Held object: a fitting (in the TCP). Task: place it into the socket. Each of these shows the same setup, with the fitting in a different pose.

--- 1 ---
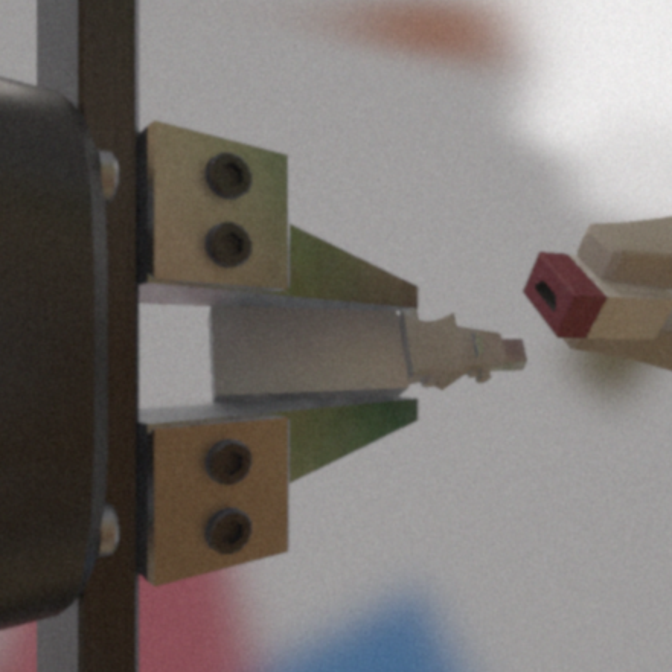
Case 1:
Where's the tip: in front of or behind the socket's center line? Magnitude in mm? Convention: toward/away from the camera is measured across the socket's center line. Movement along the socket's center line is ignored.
7.3 mm behind

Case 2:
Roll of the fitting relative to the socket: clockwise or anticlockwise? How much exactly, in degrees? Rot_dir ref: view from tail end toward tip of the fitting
30 deg clockwise
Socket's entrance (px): [546, 293]
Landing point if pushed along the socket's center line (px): [523, 351]
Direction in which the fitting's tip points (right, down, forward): [0.90, -0.01, 0.43]

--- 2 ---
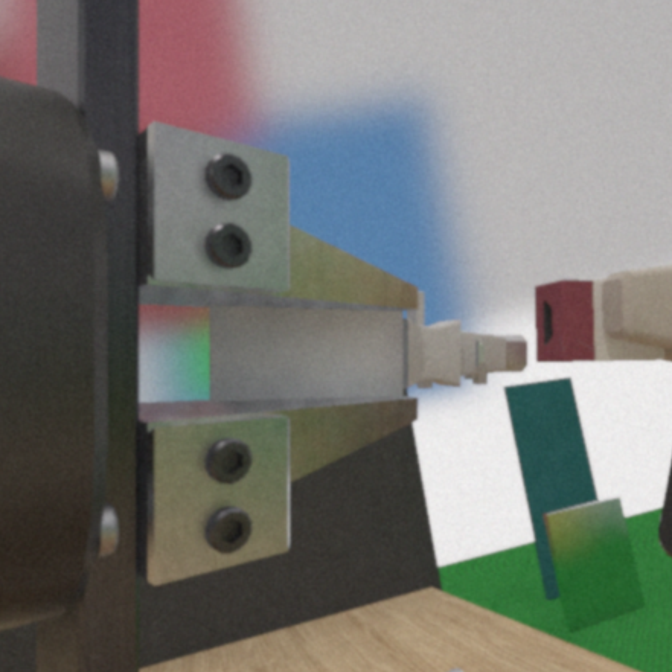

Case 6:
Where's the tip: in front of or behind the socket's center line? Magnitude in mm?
6.8 mm behind

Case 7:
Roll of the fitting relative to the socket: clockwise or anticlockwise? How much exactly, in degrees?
1 deg clockwise
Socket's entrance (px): [548, 322]
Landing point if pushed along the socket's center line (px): [527, 353]
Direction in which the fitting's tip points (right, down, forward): [0.92, 0.00, 0.40]

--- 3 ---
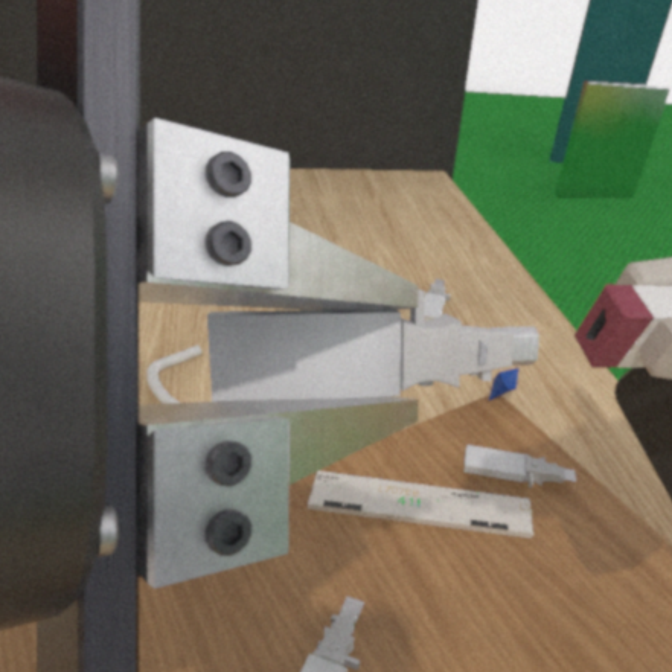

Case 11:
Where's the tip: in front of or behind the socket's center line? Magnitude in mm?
2.9 mm in front

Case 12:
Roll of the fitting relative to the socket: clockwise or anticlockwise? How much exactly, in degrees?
36 deg anticlockwise
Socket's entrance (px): [597, 326]
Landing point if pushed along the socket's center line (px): [606, 346]
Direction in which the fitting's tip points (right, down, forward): [0.97, -0.04, 0.25]

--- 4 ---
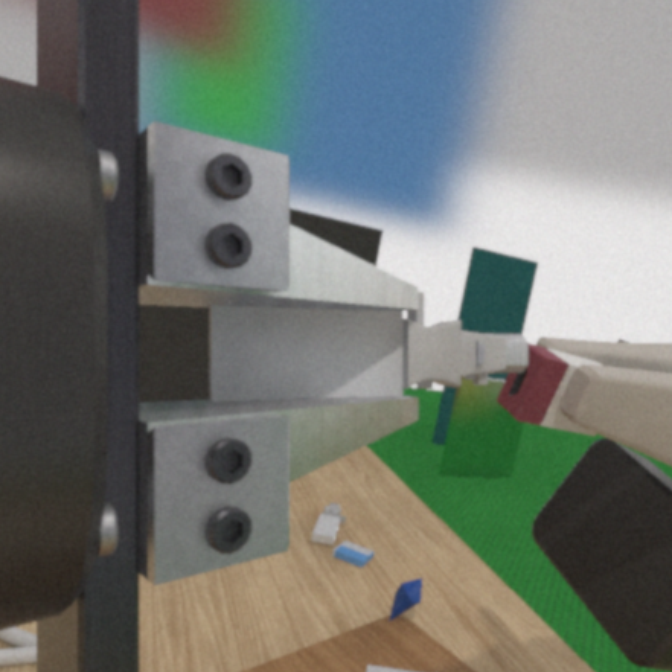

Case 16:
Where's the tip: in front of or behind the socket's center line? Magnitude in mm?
8.3 mm in front

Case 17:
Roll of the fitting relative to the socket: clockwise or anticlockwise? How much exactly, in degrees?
23 deg anticlockwise
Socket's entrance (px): [519, 380]
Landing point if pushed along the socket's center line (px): [550, 360]
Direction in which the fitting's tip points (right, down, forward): [0.92, 0.00, 0.40]

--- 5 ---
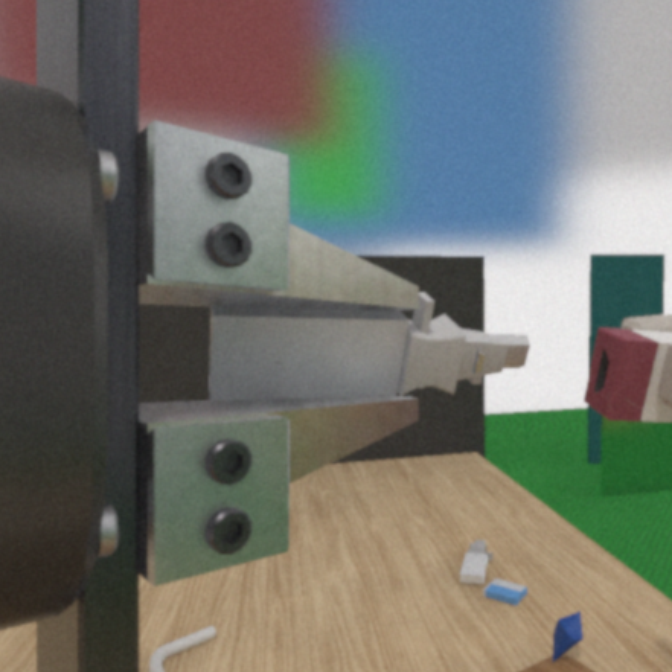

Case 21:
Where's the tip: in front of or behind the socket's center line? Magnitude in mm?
11.2 mm behind

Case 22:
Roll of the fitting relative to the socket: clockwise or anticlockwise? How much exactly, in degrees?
8 deg clockwise
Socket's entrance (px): [602, 372]
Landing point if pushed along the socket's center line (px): [572, 356]
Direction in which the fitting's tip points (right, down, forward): [0.92, 0.00, 0.40]

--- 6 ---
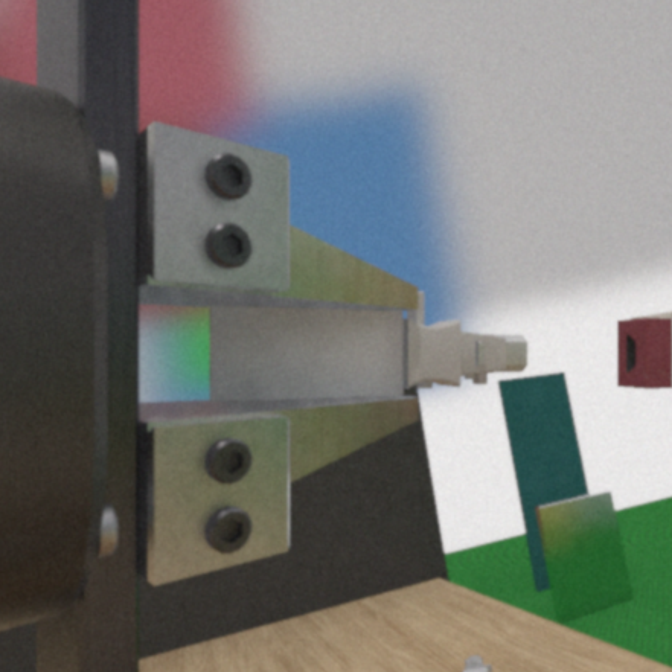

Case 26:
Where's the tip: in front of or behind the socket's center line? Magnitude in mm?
0.0 mm

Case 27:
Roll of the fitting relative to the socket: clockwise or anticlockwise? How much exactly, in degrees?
0 deg
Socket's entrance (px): [630, 353]
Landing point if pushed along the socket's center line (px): [630, 353]
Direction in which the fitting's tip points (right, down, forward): [0.92, 0.00, 0.40]

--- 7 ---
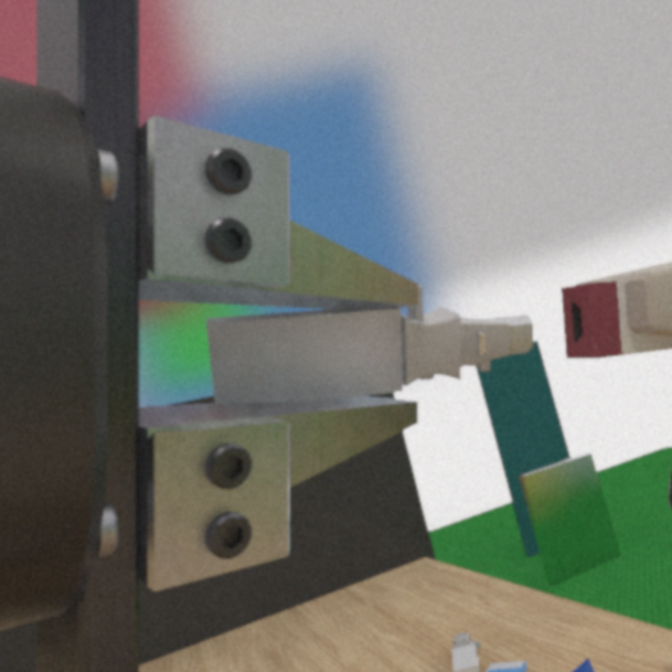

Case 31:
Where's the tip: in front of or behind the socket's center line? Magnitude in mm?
0.1 mm behind

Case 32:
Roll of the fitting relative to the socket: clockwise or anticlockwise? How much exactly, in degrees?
12 deg clockwise
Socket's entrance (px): [577, 322]
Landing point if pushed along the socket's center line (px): [577, 329]
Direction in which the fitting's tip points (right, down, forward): [0.94, -0.10, 0.32]

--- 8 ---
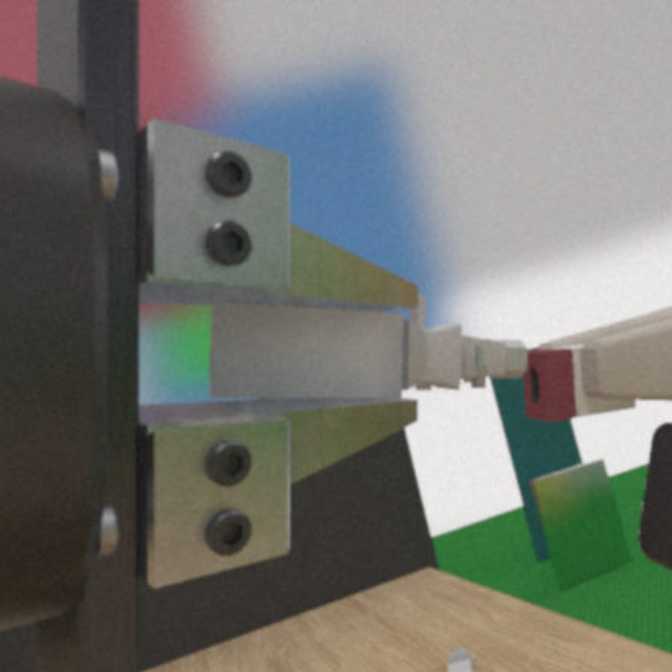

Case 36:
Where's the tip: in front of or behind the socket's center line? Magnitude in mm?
8.1 mm in front

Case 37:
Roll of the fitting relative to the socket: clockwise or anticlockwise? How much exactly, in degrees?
0 deg
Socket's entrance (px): [535, 385]
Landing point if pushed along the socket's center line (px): [554, 355]
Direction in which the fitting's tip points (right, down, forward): [0.91, 0.03, 0.41]
